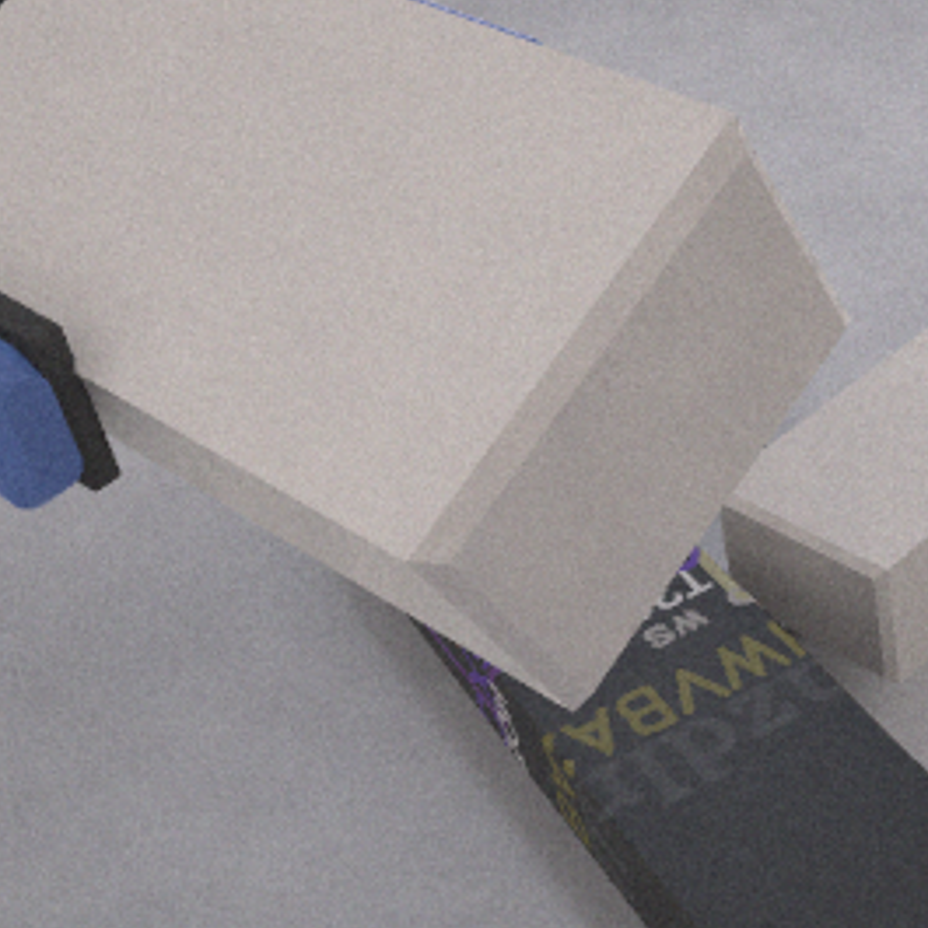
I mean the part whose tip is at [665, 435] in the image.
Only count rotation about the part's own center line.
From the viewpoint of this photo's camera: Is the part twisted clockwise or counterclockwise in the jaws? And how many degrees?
counterclockwise, 24°
